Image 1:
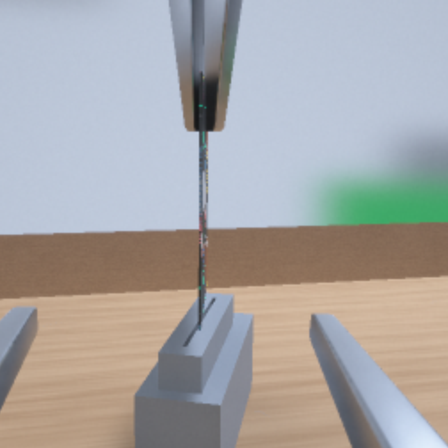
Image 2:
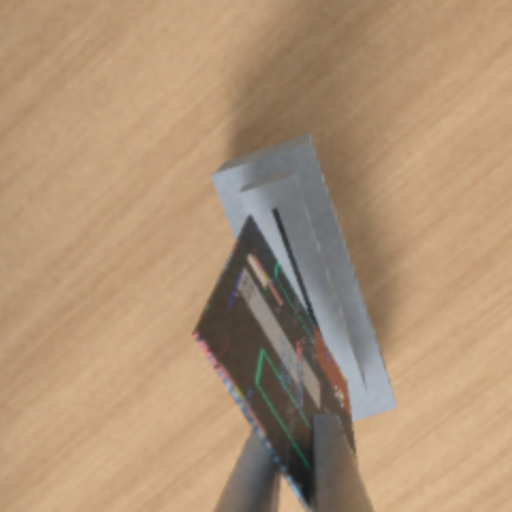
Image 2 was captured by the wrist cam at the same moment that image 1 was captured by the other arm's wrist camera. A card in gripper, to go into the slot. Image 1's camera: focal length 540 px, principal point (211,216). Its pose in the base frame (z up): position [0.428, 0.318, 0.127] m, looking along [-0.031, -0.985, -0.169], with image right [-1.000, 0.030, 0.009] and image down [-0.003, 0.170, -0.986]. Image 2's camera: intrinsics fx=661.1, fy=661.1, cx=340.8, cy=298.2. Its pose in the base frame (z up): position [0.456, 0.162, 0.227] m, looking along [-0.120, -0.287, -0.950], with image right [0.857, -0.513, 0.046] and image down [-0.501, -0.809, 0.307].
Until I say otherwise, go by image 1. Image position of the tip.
(203,305)
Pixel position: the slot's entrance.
(201,319)
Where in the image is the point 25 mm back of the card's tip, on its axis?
(203,242)
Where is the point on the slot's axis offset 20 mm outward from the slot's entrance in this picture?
(201,270)
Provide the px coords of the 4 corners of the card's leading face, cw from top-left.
(204,285), (206,285), (201,329), (198,329)
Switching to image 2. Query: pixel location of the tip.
(299,301)
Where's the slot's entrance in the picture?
(306,300)
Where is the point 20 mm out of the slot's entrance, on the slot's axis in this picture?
(306,325)
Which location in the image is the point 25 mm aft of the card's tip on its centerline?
(298,335)
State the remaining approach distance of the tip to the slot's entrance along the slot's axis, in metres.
0.0068 m
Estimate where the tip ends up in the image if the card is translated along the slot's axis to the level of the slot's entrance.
(300,294)
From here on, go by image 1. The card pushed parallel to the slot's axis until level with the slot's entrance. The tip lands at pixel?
(203,321)
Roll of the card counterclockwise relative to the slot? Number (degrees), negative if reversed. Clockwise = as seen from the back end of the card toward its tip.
10
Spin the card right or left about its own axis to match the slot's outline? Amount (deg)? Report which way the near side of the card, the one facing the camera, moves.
10 degrees left
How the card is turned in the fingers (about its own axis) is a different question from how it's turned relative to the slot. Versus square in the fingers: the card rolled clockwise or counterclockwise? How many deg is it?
30 degrees counterclockwise
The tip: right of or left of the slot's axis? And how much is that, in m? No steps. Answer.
0.0007 m right
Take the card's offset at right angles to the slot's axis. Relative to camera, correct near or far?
Far
